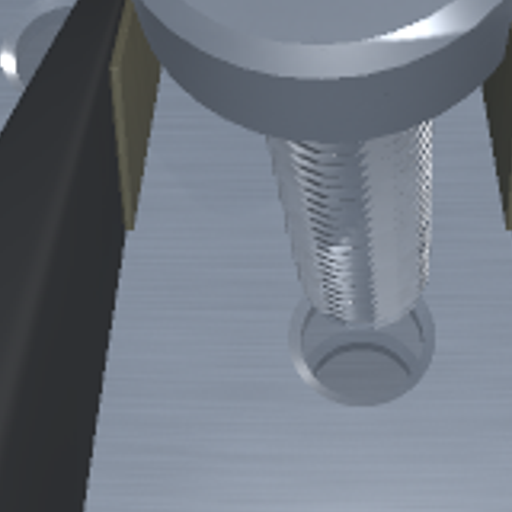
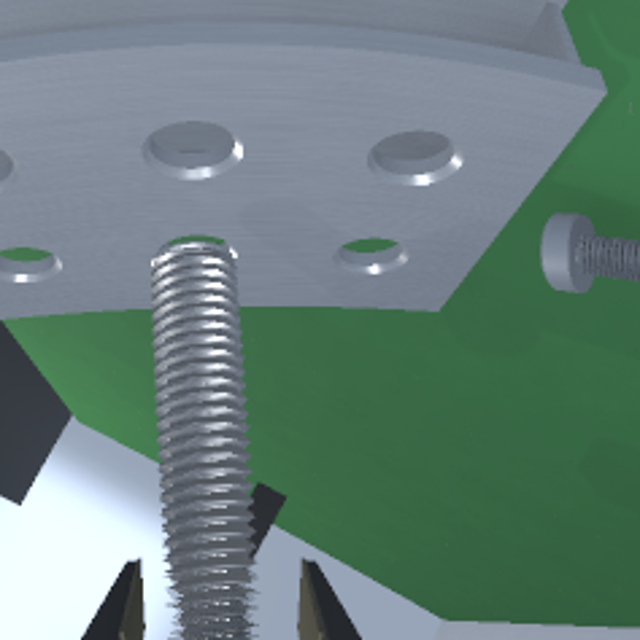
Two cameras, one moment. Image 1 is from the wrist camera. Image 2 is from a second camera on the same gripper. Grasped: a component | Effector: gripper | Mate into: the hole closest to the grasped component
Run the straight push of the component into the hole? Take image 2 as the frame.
Yes. It's lined up and straight, so slide it straight in.

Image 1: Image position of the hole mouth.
(361, 336)

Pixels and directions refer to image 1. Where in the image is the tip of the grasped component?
(363, 268)

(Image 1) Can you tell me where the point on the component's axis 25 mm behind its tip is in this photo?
(357, 206)

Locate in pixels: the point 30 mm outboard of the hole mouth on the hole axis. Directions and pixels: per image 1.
(362, 275)

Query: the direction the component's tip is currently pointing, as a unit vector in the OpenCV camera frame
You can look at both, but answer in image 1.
[0.06, 0.49, 0.87]

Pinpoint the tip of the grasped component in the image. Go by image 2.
(192, 260)

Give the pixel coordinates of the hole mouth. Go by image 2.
(192, 151)

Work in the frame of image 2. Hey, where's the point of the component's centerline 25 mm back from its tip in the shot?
(198, 358)

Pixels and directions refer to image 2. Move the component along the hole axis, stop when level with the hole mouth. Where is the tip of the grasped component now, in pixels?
(191, 152)

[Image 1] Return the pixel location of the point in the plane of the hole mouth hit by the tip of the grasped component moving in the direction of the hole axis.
(363, 334)

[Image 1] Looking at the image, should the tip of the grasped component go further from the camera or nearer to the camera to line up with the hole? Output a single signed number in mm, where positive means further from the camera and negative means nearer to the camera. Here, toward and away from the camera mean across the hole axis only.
-0.3
